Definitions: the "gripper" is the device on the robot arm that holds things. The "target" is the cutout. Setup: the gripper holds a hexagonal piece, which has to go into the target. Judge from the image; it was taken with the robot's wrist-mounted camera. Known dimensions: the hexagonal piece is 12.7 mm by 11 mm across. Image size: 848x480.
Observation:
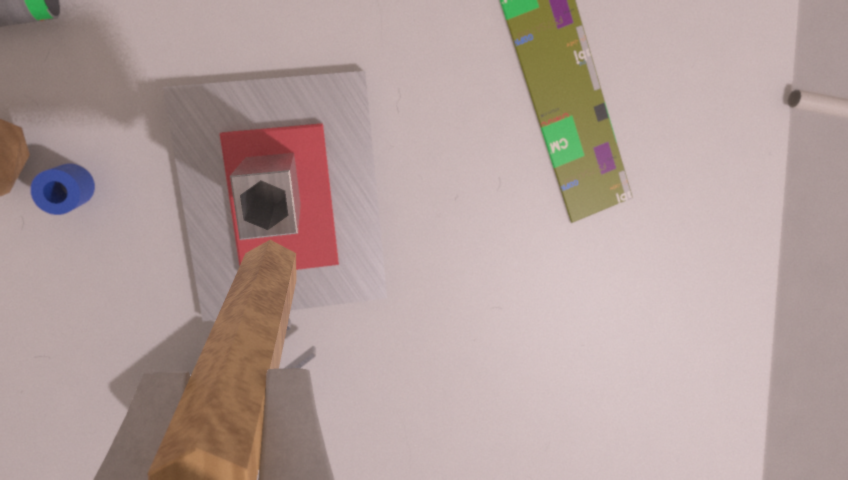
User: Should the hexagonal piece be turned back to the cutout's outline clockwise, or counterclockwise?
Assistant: counterclockwise

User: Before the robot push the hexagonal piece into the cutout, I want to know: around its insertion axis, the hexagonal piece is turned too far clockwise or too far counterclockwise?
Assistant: Too far clockwise

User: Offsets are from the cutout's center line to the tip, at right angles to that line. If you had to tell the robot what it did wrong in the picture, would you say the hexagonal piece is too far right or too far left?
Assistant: I'd say it's too far right.

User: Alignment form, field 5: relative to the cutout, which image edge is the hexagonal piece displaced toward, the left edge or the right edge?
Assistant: Right edge

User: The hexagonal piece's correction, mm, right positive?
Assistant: -2.6 mm

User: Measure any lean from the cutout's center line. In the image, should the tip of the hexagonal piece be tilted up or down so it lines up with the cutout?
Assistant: down

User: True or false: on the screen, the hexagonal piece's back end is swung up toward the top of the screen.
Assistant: False

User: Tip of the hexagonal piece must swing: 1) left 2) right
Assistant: 1

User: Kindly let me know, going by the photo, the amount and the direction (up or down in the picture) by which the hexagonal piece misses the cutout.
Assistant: Down, 9.6 mm
